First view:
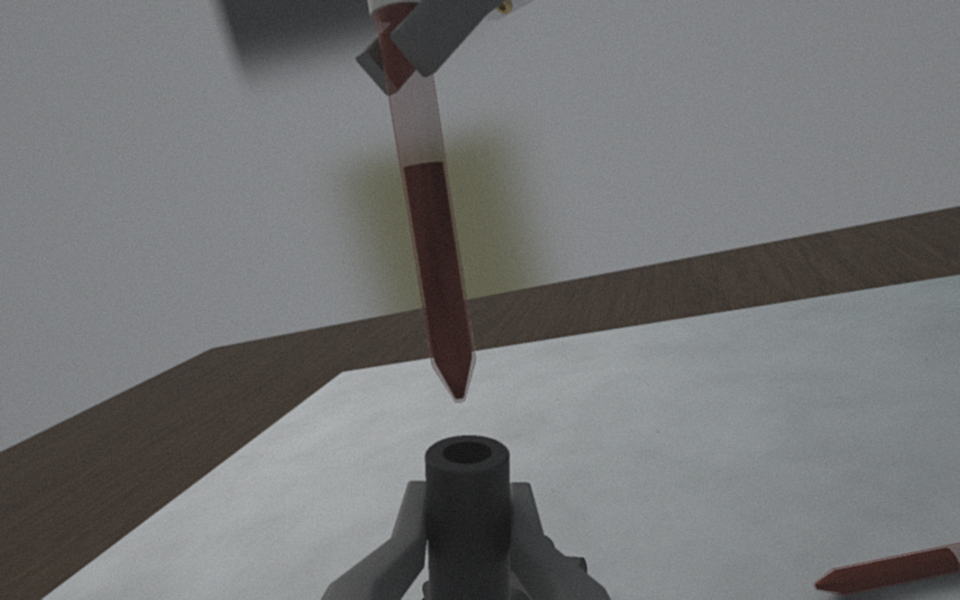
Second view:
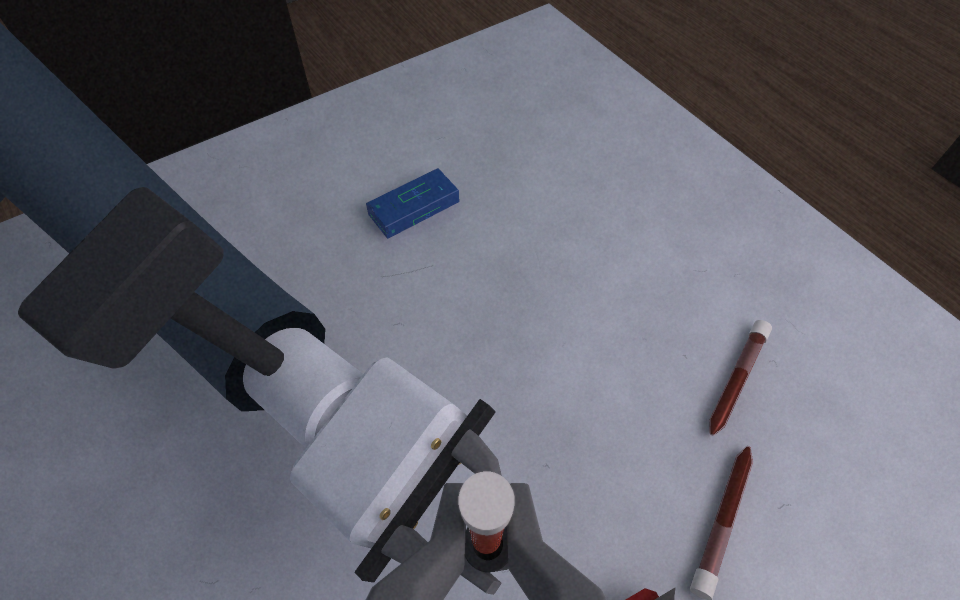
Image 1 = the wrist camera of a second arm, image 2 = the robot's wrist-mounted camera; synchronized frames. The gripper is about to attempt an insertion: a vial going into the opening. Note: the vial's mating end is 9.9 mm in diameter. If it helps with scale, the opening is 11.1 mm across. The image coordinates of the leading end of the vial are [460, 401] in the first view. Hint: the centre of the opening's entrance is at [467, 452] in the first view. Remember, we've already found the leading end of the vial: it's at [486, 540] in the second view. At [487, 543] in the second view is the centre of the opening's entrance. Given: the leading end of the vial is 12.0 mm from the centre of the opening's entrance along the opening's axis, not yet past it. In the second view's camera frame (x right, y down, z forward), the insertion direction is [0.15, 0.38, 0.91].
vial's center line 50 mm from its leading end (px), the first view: [424, 172]
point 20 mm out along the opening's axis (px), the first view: [465, 367]
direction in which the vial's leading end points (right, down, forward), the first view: [0.14, 0.98, 0.13]
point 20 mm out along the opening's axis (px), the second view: [479, 542]
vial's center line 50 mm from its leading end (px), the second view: [486, 523]
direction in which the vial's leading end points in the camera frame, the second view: [0.01, 0.44, 0.90]
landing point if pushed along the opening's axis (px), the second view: [491, 541]
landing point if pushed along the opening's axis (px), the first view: [461, 451]
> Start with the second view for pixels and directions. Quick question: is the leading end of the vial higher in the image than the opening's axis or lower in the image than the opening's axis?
higher
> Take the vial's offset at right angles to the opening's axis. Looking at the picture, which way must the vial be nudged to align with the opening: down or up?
Down
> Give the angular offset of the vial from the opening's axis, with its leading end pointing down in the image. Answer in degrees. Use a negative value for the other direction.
+3
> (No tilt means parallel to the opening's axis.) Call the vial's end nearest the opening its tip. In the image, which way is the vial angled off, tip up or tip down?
Tip down
